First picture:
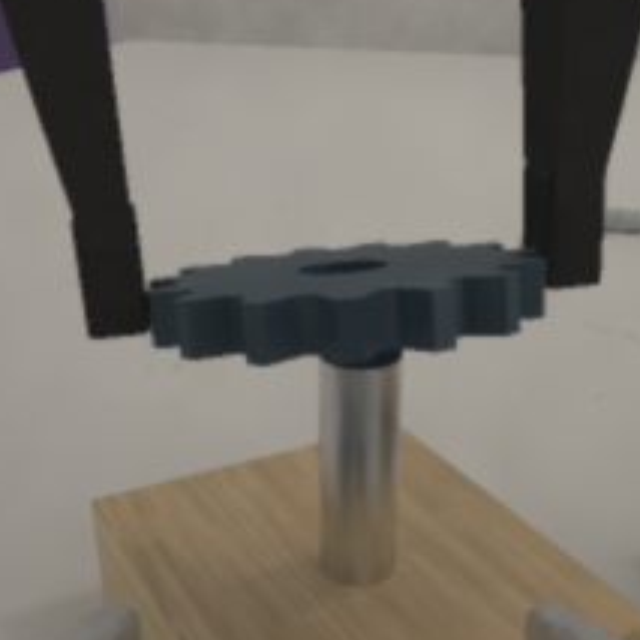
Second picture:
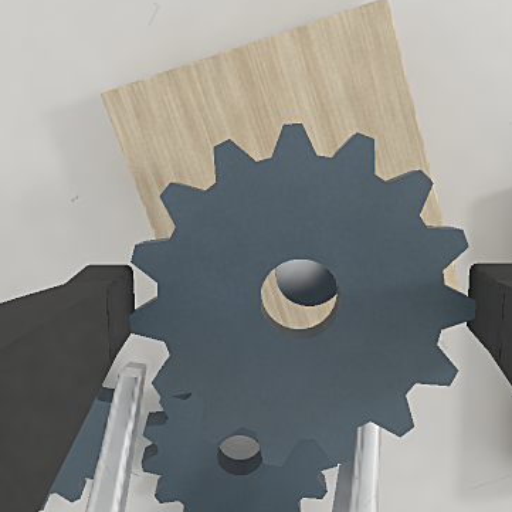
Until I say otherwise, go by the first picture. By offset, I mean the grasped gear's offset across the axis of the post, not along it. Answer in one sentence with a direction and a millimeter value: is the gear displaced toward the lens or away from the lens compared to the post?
It is displaced 1.7 mm toward the lens.
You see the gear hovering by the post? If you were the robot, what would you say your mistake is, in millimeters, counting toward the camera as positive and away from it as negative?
+1.7 mm
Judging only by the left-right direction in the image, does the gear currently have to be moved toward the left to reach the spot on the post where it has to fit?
No
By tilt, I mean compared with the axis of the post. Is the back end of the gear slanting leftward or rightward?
It slants leftward.
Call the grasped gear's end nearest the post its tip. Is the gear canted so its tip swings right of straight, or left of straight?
Right
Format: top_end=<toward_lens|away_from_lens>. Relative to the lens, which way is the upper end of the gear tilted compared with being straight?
top_end=away_from_lens
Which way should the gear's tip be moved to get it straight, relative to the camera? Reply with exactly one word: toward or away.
away
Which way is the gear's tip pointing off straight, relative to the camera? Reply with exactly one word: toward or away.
toward
